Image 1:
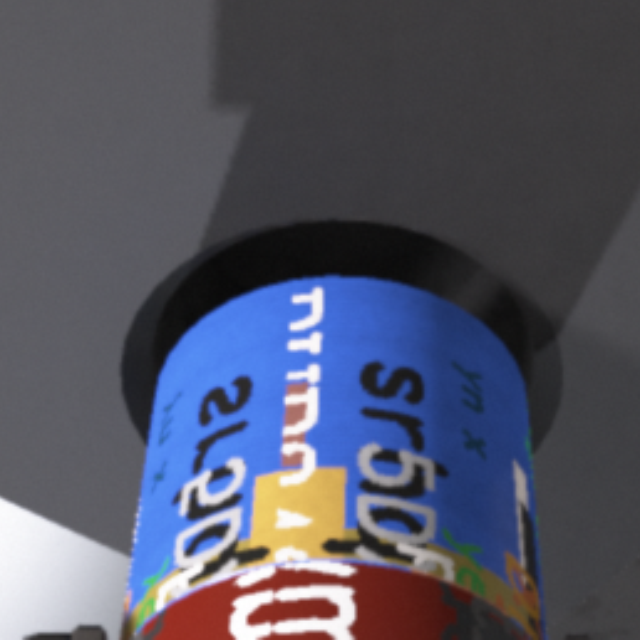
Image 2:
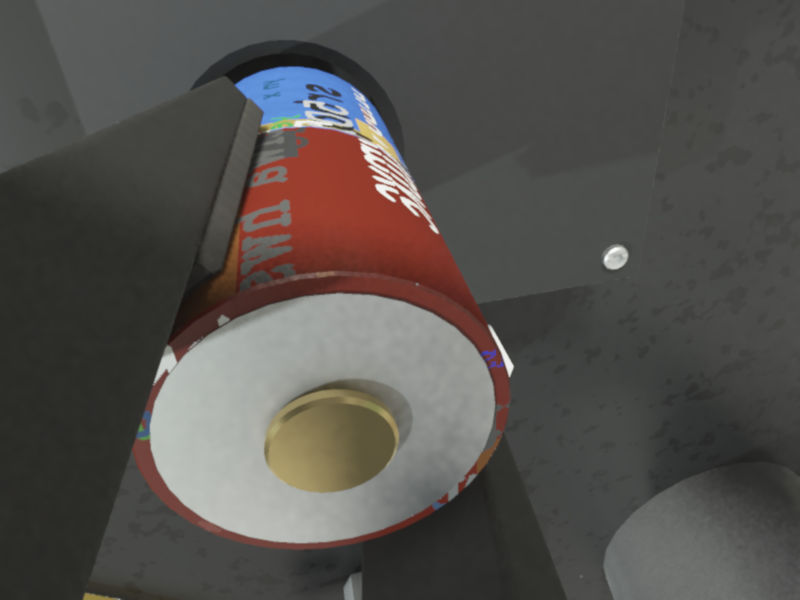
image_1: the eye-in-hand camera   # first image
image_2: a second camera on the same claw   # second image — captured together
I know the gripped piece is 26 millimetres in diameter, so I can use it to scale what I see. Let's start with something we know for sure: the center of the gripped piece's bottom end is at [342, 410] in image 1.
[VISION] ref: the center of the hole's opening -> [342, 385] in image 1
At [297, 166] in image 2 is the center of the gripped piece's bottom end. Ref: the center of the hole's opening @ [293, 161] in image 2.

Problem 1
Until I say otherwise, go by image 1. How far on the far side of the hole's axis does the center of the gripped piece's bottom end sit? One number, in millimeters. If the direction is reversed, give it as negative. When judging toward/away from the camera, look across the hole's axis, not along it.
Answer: -0.7
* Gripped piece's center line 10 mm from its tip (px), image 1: [338, 523]
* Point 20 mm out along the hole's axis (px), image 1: [334, 619]
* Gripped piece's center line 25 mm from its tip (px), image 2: [308, 257]
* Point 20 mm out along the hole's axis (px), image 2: [300, 225]
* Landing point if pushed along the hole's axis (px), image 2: [296, 158]
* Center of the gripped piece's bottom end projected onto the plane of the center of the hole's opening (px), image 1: [343, 378]
